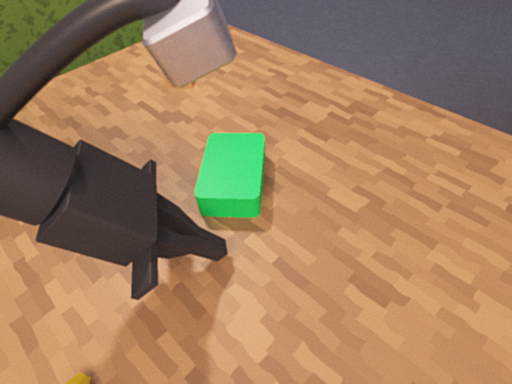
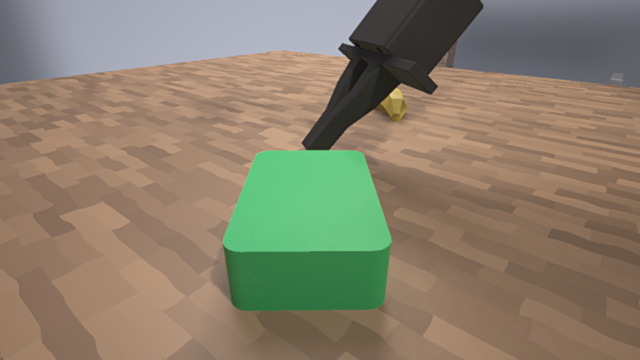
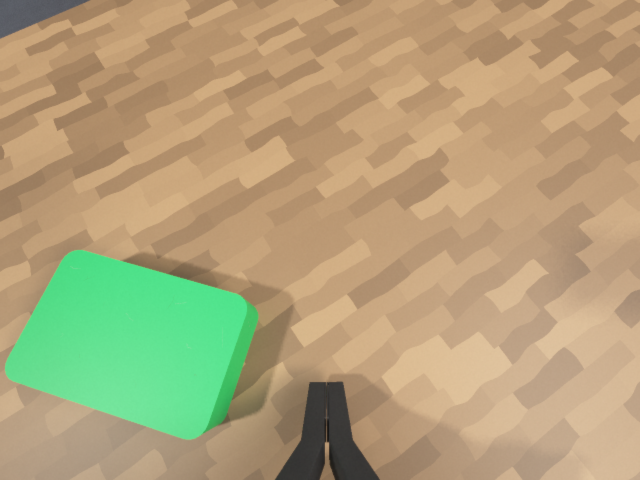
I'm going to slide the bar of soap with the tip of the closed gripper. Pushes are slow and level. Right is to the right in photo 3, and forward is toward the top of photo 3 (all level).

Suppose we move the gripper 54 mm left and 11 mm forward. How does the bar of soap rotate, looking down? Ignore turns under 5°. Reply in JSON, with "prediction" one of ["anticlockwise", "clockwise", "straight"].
{"prediction": "straight"}

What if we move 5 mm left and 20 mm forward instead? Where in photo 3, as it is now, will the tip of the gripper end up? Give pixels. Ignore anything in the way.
(315, 345)

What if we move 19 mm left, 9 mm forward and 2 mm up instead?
(283, 371)

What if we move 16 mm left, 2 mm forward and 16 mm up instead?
(287, 390)

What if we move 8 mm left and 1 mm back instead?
(308, 395)

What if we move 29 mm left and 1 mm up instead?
(259, 393)

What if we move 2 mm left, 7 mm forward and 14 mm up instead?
(322, 376)
